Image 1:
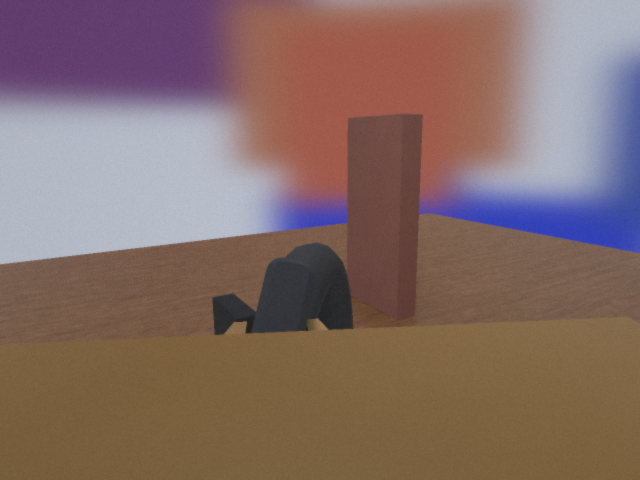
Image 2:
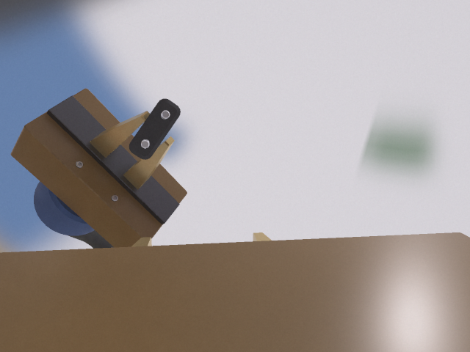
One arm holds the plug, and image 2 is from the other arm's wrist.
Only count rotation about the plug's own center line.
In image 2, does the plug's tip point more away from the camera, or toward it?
toward

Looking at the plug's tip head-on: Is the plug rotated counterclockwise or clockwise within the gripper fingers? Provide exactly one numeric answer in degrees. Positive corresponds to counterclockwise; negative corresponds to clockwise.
+13.3

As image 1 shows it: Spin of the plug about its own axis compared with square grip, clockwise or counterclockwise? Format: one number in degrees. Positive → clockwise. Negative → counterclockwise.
+13.3

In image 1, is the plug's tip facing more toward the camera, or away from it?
away

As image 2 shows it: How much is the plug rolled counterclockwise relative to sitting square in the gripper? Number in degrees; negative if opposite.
+13.3
